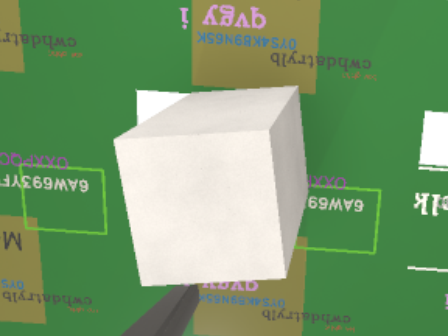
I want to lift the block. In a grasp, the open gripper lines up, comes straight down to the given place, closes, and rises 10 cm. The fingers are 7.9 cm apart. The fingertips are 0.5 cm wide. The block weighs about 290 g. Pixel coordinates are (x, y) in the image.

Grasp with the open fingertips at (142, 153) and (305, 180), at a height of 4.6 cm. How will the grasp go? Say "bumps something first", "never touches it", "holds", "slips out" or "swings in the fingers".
holds
